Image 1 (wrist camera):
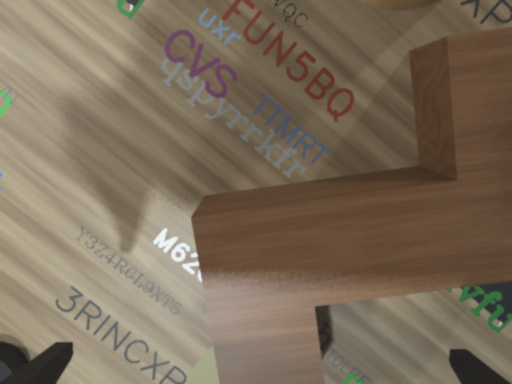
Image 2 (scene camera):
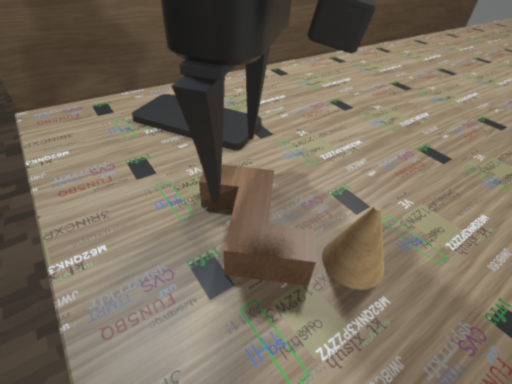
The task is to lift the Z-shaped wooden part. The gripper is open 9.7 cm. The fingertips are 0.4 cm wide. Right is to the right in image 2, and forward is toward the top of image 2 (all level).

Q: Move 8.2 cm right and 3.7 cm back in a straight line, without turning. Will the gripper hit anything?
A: No.
